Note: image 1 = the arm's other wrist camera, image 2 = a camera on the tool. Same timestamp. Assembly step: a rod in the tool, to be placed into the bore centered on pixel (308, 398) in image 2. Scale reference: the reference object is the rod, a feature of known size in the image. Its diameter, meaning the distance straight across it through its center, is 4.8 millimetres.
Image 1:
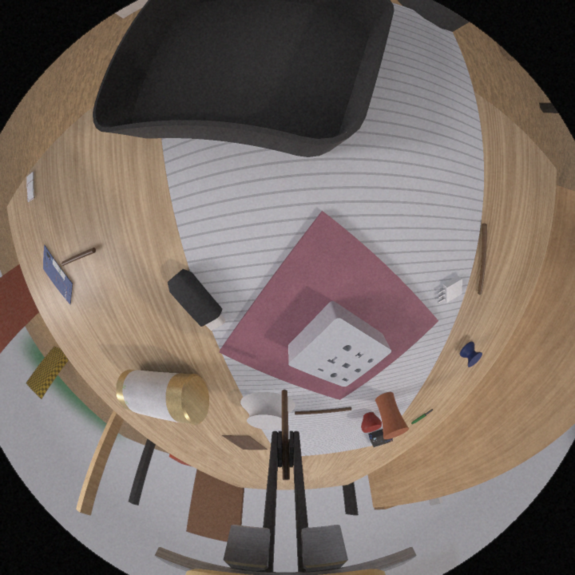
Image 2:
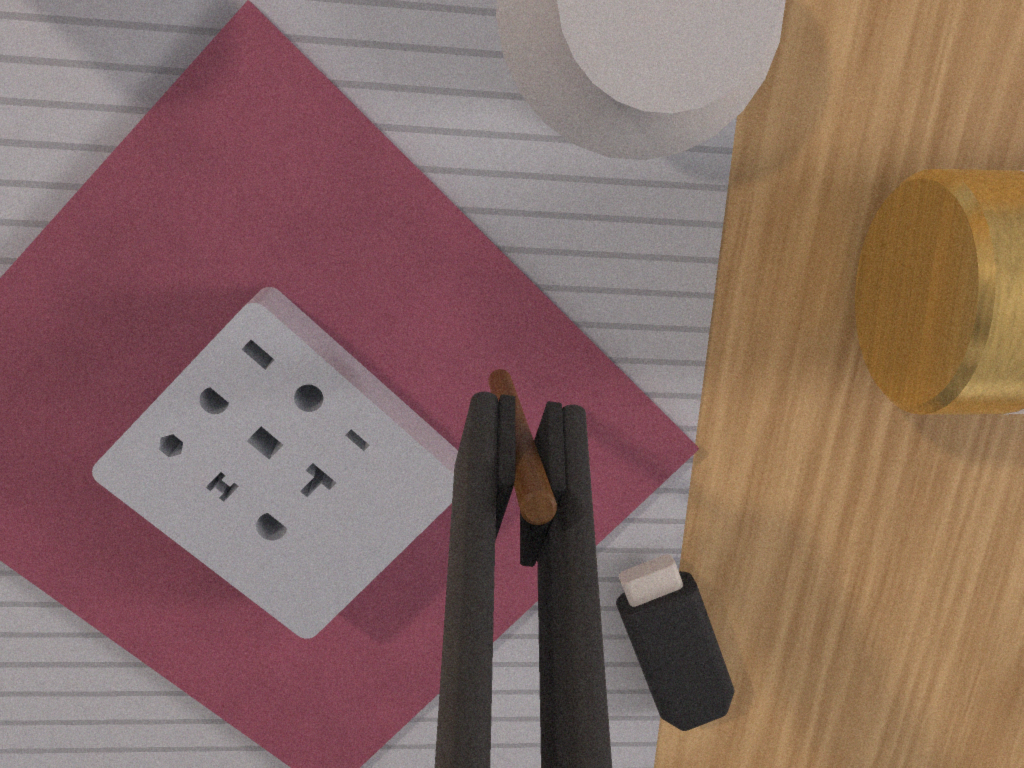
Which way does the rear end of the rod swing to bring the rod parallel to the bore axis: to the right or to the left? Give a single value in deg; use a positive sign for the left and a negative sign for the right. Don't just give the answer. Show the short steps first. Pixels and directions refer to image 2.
Tip at (499, 379)
50 mm back along its center line: (522, 456)
If it were straight, that would be at (526, 467)
The difference has a component of 4.7 px to the left
At about 6.42 px/mm, that's 4.7 / 6.42 = 0.7 mm
Its rear end leans asin(0.7 / 50) = 1° that way, so its tip points to the right
Final answer: -1

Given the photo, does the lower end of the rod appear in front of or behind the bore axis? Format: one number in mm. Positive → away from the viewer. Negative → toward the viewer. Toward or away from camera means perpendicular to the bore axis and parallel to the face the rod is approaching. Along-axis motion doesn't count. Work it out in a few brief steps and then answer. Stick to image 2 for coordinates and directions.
Image 2: tip at (499, 379), bore at (308, 398)
Image 1: tip at (284, 390), bore at (333, 375)
Let g be the gap along the axis, d the offset away from image 2's camera, and s the offset to the right in image 2
s ≈ 39.4 mm
In image 2 it looks -18.3 mm out along the axis: 0.32 g + 0.9 d - 0.31 s = -18.3
In image 1 it looks 4.8 mm out along the axis: 0.82 g - 0.56 d - 0.12 s = 4.8
Solving: g = 5.6 mm, d = -8.8 mm
Final answer: -8.8

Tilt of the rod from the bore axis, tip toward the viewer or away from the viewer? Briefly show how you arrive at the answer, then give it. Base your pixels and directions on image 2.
Tip at (499, 379)
50 mm back along its center line: (522, 456)
If it were straight, that would be at (526, 467)
The difference has a component of 11.6 px toward the viewer
At about 6.1 px/mm, that's 11.6 / 6.1 = 1.9 mm
Its rear end leans asin(1.9 / 50) = 2° that way, so its tip points away from the viewer
Final answer: away
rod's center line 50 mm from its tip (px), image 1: (285, 450)
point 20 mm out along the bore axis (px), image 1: (338, 396)
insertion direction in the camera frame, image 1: [0.00, -0.49, 0.87]
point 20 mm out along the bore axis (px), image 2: (295, 429)
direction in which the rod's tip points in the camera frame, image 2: [-0.09, -0.24, 0.97]
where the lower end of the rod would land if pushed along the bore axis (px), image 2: (497, 372)
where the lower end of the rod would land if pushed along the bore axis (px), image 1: (284, 384)
